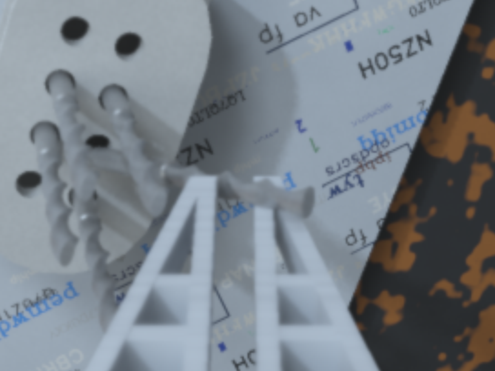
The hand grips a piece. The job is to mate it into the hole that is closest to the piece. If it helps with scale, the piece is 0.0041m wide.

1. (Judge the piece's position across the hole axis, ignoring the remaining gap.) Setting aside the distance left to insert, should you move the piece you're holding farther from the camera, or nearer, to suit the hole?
Nearer
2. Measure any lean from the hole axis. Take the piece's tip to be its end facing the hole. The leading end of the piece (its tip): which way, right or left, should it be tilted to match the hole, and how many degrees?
Right, 20.3°
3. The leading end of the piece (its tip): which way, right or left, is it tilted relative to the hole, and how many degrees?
Left, 20.3°
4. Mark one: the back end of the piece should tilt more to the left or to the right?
left
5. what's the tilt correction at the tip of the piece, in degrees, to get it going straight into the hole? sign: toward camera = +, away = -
+8.6°
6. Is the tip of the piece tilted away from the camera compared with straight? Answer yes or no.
yes
